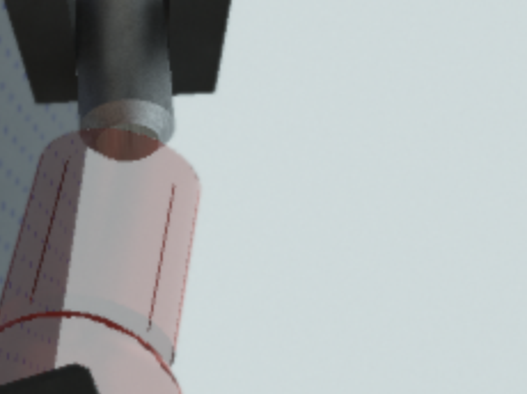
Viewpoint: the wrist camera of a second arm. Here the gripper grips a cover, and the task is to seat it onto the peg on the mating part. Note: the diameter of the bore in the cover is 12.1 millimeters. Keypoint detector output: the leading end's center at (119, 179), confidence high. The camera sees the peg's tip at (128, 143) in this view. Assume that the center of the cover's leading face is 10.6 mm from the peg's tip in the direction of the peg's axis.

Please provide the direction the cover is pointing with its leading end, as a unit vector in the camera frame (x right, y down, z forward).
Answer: [0.19, -0.76, 0.62]

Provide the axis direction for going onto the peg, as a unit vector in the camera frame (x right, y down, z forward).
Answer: [-0.03, -0.80, 0.60]

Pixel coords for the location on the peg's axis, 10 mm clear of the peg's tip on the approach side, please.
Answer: (132, 213)

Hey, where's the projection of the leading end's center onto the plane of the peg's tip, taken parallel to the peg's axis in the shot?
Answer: (114, 102)

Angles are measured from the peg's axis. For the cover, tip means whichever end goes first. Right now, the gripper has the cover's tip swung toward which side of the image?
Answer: Right

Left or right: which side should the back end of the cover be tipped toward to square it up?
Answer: Right

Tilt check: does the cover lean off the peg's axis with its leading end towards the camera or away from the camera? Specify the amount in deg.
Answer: away, 3 degrees

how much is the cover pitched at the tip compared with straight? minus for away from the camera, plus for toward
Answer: -3°

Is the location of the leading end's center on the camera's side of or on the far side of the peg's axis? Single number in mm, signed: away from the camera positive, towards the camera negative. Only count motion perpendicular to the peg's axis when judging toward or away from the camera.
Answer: -7.9
